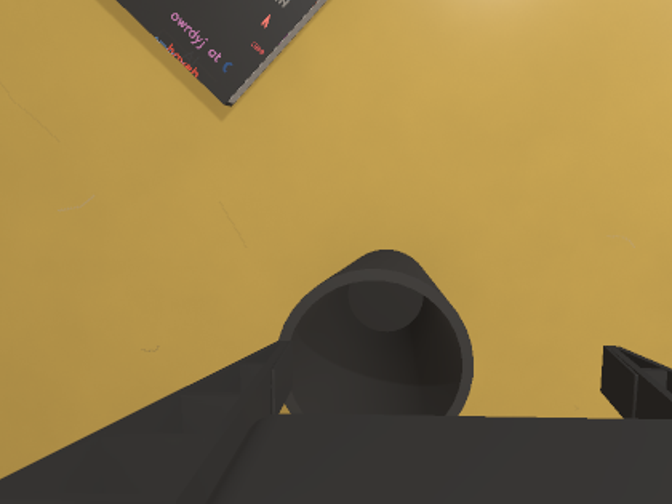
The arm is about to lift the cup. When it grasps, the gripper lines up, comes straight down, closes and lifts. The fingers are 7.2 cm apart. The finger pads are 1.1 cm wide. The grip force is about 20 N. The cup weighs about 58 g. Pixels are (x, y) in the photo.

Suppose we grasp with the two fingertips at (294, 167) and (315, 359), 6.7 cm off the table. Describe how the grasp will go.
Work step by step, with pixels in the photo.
Way in: a finger hits the cup at (285, 404).
Answer: A finger hits the cup on the way in.
